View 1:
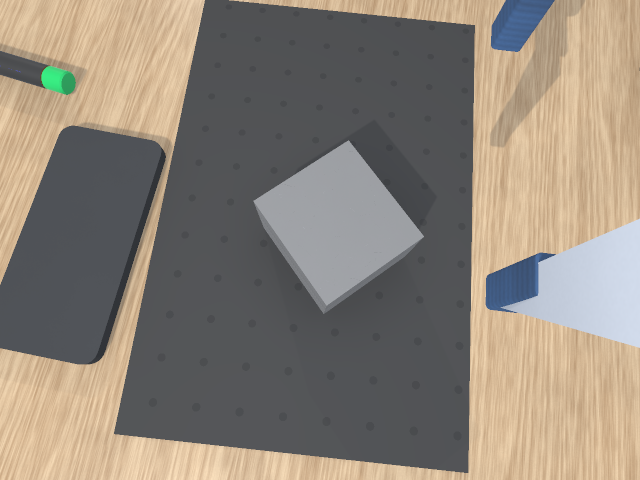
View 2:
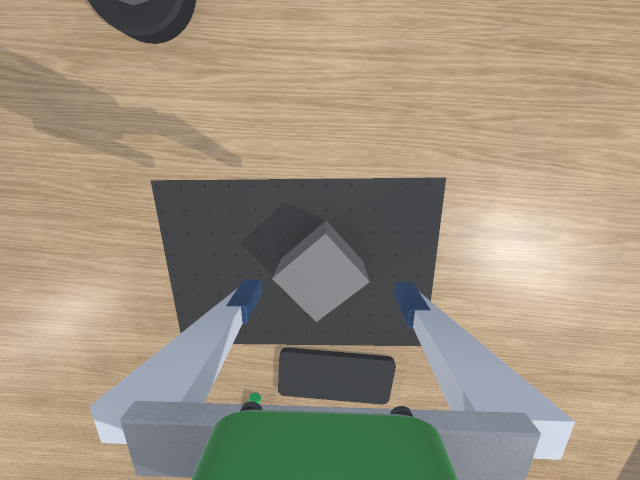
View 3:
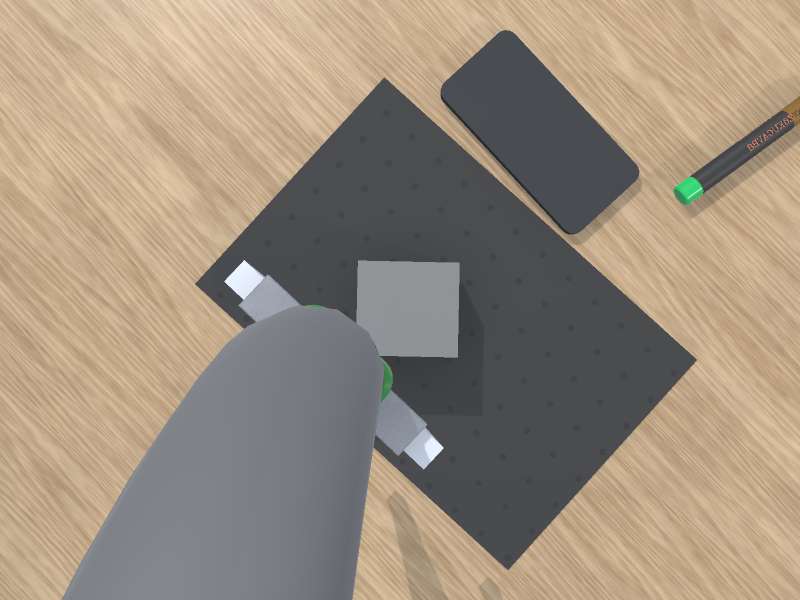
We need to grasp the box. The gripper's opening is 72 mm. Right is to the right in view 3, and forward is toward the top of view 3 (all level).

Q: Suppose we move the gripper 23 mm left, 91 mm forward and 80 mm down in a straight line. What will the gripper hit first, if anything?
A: Nothing
